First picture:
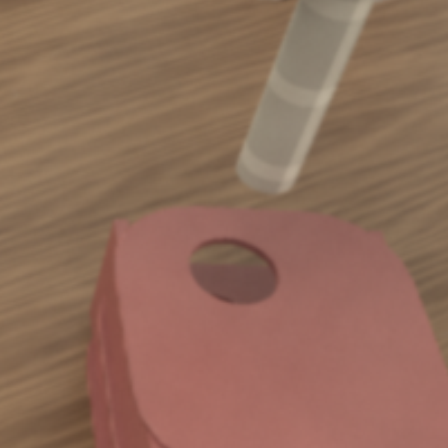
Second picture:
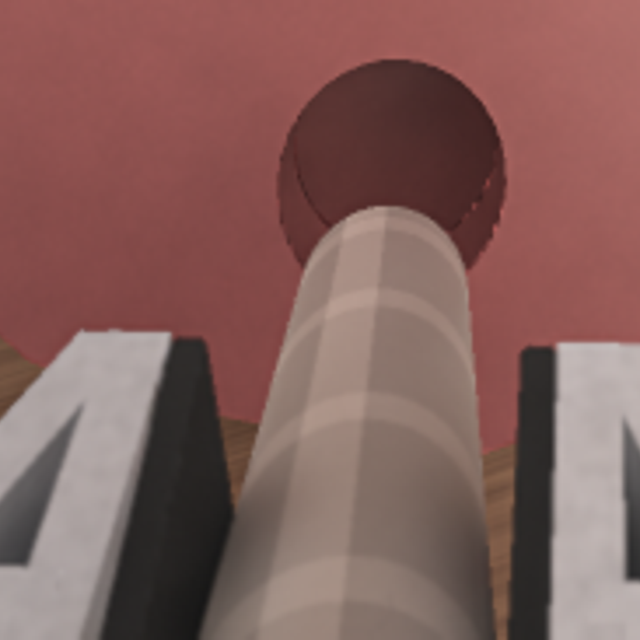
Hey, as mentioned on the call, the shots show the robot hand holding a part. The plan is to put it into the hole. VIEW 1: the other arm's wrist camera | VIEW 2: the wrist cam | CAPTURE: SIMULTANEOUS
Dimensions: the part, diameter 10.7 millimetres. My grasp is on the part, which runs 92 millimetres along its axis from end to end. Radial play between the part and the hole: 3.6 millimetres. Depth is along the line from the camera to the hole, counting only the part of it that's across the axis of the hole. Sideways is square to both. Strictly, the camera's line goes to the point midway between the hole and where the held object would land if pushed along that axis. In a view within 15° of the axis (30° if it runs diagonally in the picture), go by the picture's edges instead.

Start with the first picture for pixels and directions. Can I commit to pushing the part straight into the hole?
Yes. It's lined up and straight, so push it straight in.

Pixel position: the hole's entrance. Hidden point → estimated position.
(233, 270)

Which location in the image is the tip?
(265, 173)

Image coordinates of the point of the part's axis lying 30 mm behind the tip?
(324, 27)

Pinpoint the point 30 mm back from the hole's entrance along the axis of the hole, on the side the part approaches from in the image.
(283, 150)

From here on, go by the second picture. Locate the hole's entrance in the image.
(392, 181)

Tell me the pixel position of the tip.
(383, 298)

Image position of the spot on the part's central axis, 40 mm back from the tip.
(354, 591)

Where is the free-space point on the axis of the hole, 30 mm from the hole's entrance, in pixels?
(379, 292)

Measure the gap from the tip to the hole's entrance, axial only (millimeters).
23 mm

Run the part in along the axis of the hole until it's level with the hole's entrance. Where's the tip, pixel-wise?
(392, 211)

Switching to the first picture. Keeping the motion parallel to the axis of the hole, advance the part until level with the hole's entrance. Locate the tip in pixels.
(229, 262)

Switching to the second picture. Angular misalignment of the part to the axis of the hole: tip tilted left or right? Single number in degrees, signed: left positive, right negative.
0

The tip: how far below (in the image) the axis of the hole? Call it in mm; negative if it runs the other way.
2
